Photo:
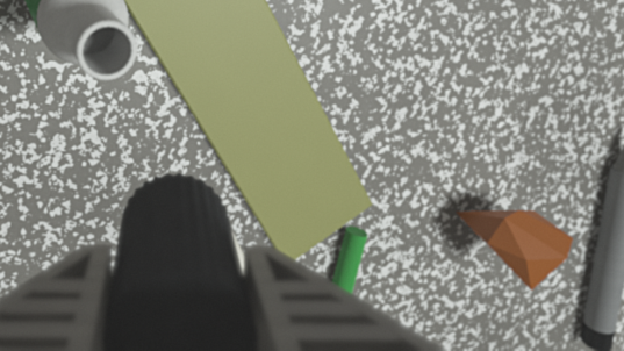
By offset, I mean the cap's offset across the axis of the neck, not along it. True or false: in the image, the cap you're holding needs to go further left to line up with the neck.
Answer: True
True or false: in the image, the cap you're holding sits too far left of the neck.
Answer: False
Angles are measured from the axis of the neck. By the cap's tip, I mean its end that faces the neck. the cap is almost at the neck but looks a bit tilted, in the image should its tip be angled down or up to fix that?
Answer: its tip should be angled up.
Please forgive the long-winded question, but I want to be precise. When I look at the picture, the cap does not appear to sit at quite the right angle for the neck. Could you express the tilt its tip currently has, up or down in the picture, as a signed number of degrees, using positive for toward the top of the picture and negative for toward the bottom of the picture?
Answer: -8°
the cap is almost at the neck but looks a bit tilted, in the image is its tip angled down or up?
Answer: its tip is angled down.
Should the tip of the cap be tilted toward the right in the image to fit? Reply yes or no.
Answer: no
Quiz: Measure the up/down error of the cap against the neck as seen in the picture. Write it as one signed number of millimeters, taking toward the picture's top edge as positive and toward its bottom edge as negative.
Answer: -21.3 mm
